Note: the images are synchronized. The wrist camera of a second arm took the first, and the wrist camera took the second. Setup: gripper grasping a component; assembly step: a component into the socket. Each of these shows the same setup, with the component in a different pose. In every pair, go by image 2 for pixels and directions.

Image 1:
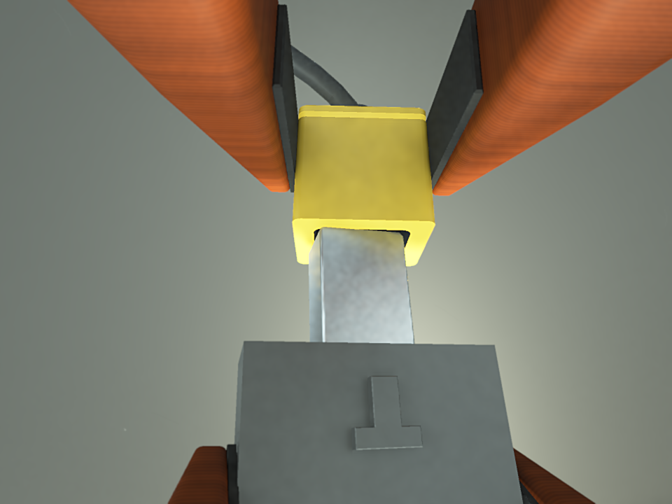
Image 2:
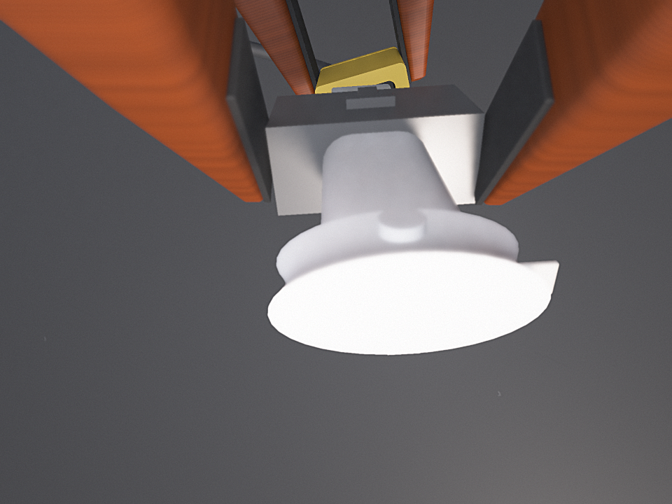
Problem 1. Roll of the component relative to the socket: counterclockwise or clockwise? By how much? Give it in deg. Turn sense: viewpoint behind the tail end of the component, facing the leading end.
clockwise, 12°
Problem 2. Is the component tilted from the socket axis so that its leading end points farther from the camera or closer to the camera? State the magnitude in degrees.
farther, 1°
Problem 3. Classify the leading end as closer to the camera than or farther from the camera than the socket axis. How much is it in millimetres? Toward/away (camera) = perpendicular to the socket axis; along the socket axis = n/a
closer, 2 mm
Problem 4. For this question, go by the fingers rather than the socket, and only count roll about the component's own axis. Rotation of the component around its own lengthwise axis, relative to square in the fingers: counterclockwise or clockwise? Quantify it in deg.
counterclockwise, 4°
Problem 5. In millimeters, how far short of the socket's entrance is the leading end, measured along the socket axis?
1 mm

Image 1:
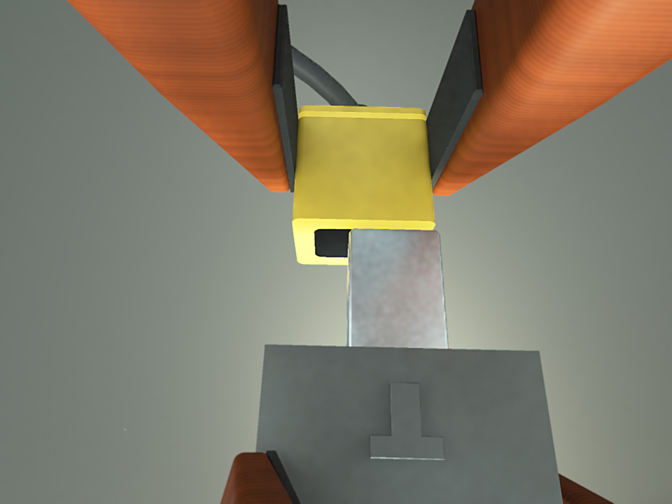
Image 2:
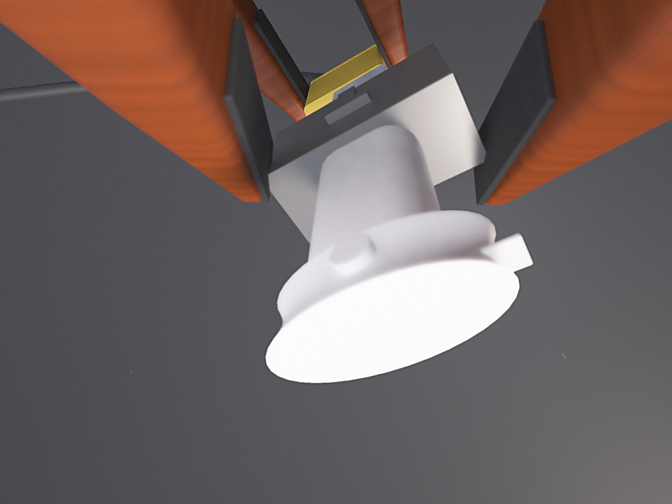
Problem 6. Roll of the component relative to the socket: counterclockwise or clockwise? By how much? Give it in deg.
counterclockwise, 1°
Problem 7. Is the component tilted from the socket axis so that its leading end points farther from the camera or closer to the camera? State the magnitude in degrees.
0°
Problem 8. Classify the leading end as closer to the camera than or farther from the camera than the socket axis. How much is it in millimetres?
closer, 7 mm
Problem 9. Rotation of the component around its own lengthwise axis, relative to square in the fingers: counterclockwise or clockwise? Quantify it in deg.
counterclockwise, 31°
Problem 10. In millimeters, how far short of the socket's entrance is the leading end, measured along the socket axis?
2 mm

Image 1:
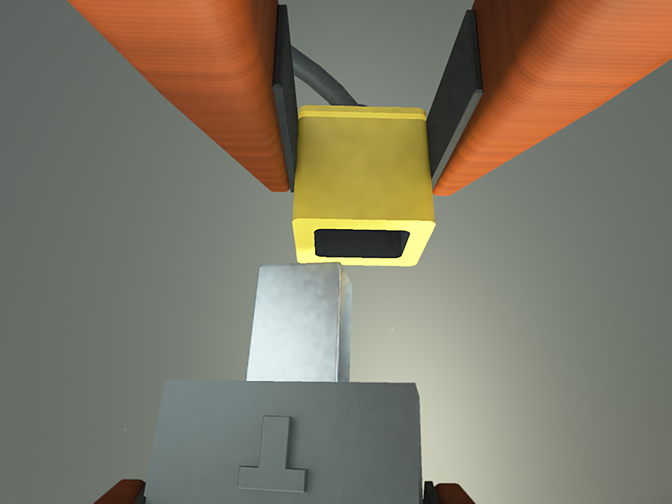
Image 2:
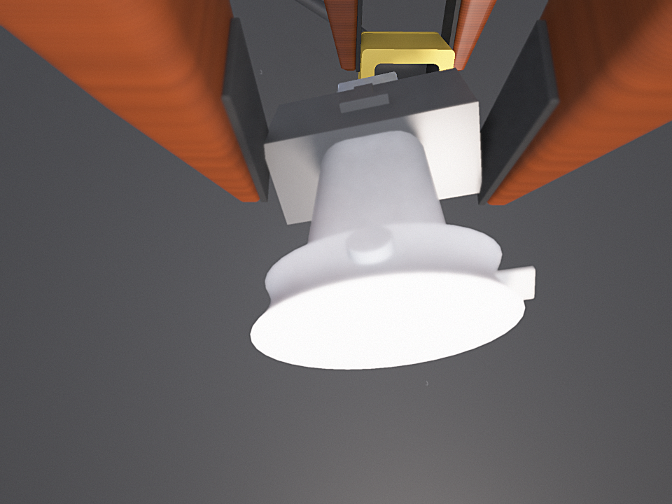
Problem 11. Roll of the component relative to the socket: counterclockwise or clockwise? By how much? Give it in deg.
counterclockwise, 13°
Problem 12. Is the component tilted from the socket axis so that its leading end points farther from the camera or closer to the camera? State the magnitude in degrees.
0°
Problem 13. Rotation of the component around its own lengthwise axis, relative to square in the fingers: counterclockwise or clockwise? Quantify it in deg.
counterclockwise, 13°
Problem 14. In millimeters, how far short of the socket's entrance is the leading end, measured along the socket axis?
6 mm

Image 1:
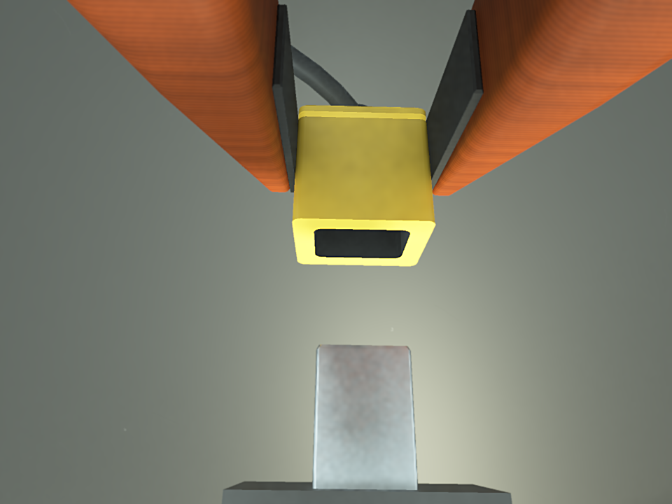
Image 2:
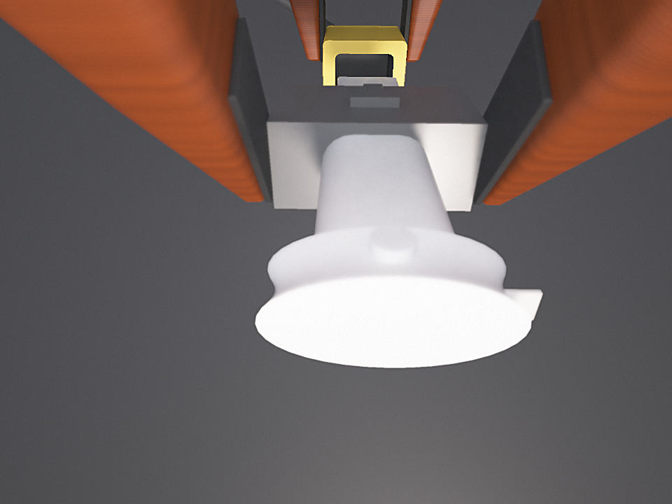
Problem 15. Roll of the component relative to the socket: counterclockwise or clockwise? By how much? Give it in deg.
0°
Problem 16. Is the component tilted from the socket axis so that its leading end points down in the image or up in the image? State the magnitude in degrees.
0°
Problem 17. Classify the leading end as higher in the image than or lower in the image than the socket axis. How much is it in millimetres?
0 mm
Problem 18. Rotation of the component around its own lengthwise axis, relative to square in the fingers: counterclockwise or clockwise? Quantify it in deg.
0°
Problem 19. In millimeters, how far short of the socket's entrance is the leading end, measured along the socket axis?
20 mm

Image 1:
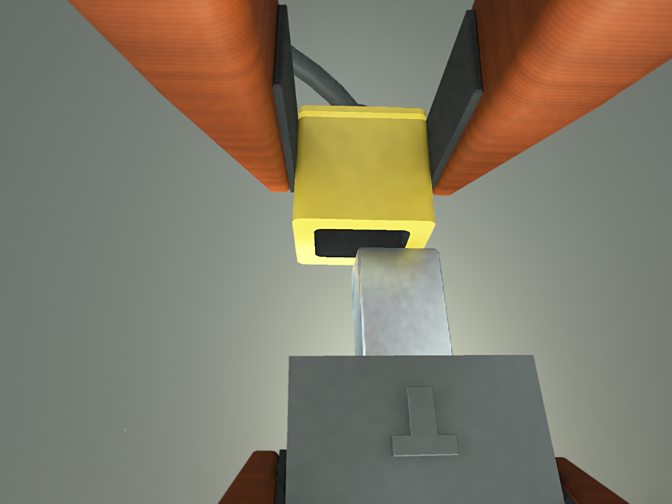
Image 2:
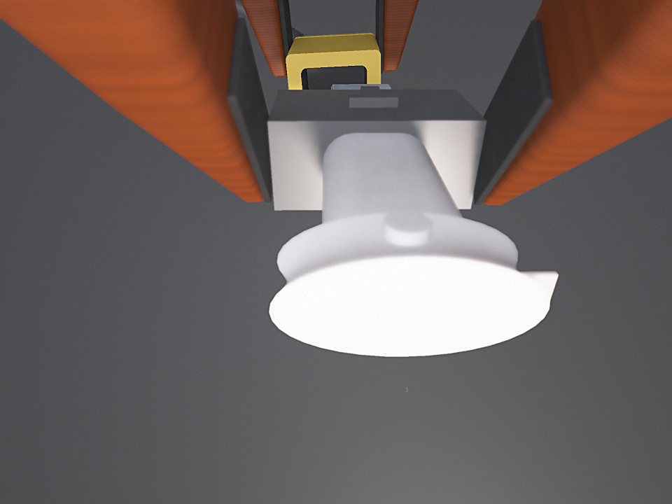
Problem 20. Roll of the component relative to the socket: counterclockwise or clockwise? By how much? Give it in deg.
clockwise, 3°
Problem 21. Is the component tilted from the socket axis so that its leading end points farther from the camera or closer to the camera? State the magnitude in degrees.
farther, 2°
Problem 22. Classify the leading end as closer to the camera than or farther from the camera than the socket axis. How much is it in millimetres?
farther, 3 mm
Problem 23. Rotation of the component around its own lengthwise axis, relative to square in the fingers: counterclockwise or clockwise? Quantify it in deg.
0°
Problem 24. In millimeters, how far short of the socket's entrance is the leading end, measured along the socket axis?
2 mm

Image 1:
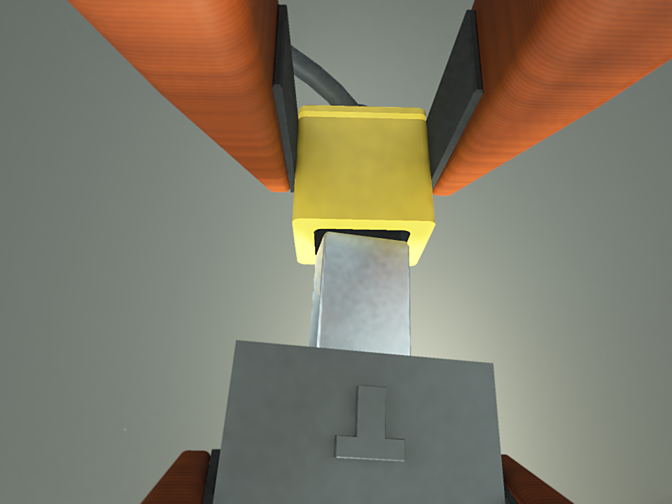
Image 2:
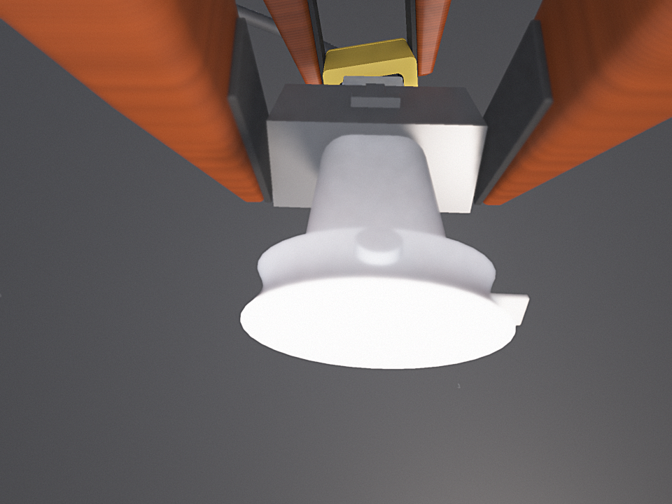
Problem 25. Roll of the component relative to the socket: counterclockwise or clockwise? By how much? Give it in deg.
clockwise, 9°
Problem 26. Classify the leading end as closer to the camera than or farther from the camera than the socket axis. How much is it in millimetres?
closer, 2 mm
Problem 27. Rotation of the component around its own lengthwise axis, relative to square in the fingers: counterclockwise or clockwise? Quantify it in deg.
0°
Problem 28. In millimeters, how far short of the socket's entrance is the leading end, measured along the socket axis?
2 mm
